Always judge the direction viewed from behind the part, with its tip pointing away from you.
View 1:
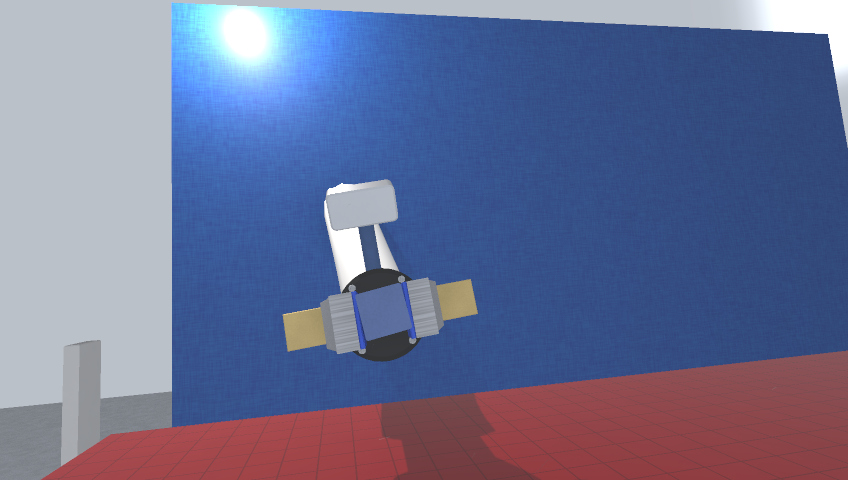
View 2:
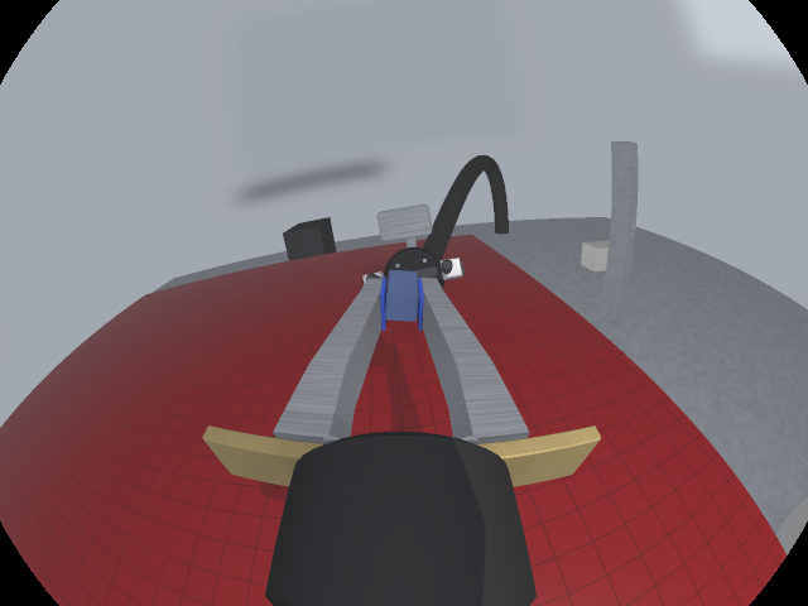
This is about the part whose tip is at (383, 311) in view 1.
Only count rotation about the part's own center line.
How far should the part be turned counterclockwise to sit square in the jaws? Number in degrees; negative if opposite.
5
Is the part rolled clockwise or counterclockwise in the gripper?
clockwise
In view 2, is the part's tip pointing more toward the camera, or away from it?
away
